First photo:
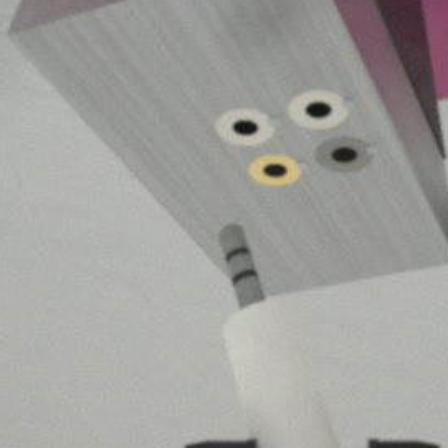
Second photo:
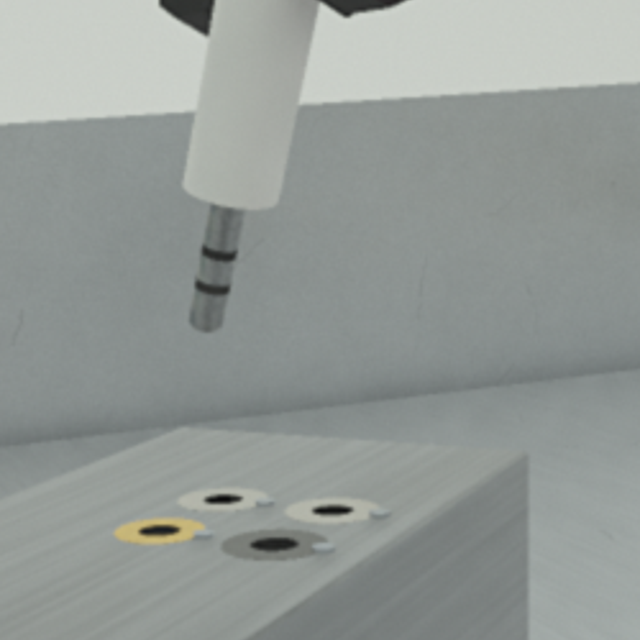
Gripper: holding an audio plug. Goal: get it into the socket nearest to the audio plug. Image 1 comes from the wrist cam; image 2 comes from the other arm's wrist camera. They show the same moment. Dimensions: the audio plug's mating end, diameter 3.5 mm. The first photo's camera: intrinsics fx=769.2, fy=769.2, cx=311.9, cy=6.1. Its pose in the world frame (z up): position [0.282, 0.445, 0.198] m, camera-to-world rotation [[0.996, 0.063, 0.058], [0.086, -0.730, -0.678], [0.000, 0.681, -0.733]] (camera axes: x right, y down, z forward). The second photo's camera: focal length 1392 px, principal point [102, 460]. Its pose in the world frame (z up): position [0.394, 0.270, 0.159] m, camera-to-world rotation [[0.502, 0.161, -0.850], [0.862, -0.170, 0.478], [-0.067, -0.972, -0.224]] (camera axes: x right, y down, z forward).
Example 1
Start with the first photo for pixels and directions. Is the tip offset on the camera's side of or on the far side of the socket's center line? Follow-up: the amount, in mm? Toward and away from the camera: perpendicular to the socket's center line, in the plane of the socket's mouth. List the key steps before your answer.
The first photo: tip at [229, 229], socket at [245, 127]
The second photo: tip at [204, 327], socket at [222, 499]
Let g be the gap along the axis, d the offset away from the first photo's camera, and s the offset to the right in the first photo
s ≈ -1.0 mm
In the first photo it looks 14.2 mm out along the axis: 0.79 g + 0.62 d = 14.2
In the second photo it looks 17.3 mm out along the axis: 0.97 g - 0.14 d - 0.22 s = 17.3
Solving: g = 17.7 mm, d = 0.4 mm
=> 0.4 mm to the far side
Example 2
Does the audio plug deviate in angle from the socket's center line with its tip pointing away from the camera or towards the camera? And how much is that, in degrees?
3° away
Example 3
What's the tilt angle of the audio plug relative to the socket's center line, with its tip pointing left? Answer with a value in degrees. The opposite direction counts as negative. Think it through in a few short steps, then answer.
Tip at [229, 229]
20 mm back along its center line: [271, 365]
If it were straight, that would be at [216, 376]
The difference has a component of 53.7 px right
At about 8.22 px/mm, that's 53.7 / 8.22 = 6.5 mm
Its tail end leans asin(6.5 / 20) = 19° that way, so its tip points left
=> +19
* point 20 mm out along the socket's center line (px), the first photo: [236, 242]
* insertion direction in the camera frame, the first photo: [0.00, -0.68, 0.73]
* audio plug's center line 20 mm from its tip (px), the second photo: [242, 131]
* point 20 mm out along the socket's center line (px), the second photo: [213, 304]
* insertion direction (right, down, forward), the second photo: [0.07, 0.97, 0.22]
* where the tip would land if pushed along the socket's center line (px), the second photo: [213, 498]
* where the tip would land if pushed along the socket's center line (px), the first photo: [238, 129]
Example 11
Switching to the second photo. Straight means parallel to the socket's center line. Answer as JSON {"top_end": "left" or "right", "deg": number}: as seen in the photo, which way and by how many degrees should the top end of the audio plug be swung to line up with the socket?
{"top_end": "left", "deg": 13}
